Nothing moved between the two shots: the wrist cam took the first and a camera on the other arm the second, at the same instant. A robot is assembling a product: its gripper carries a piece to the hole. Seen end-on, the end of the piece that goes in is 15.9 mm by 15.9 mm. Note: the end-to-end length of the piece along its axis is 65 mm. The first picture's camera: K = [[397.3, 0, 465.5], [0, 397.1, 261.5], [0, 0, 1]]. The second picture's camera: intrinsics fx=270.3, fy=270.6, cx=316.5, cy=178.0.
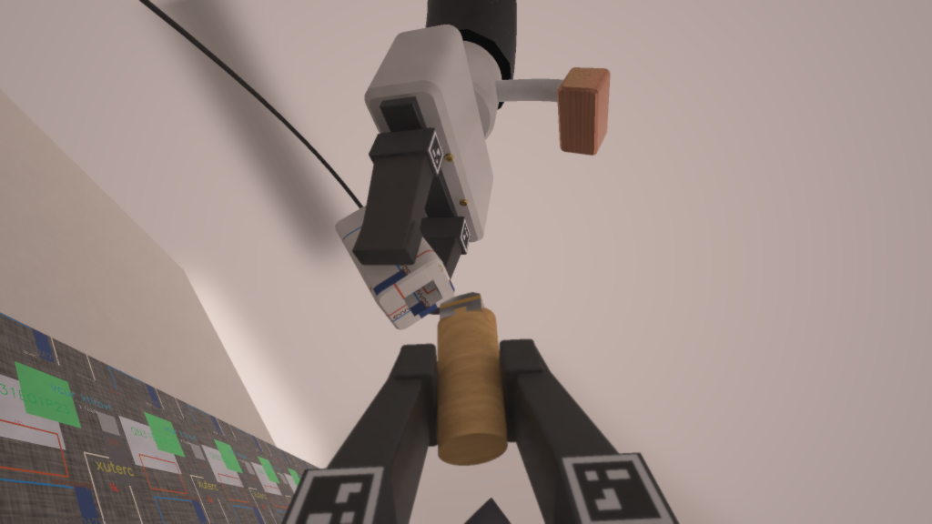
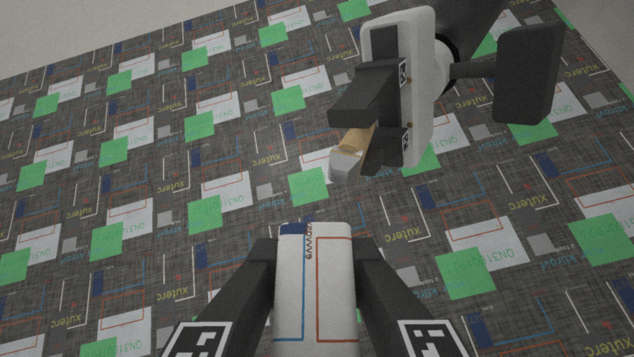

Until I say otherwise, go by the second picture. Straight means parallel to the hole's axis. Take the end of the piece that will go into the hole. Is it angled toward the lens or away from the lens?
Toward the lens

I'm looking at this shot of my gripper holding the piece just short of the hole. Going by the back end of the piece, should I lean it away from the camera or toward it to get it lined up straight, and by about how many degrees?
Toward the camera, 26°

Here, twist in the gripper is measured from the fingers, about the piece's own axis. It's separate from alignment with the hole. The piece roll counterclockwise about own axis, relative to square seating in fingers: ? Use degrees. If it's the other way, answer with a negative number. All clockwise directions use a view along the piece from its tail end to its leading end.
15

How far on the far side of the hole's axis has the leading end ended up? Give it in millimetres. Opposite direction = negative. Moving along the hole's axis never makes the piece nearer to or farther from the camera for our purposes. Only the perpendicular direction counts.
-12.1

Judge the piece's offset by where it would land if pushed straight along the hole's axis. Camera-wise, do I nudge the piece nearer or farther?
farther

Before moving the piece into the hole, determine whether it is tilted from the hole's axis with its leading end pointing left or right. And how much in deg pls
left, 19 degrees

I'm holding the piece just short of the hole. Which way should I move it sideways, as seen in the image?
Left.
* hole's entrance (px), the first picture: (423, 298)
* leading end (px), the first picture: (465, 302)
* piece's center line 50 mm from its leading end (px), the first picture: (470, 403)
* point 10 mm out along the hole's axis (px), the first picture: (433, 313)
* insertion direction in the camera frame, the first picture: [-0.51, -0.60, 0.61]
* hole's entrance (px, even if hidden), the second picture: (309, 232)
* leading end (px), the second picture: (339, 176)
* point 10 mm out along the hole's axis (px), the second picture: (310, 213)
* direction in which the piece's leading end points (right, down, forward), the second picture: [-0.33, 0.54, -0.77]
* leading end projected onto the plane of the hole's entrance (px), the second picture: (341, 223)
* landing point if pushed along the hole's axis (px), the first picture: (437, 265)

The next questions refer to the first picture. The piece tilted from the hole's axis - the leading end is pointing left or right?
right

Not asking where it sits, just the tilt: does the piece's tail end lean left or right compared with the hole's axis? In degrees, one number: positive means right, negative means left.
-21
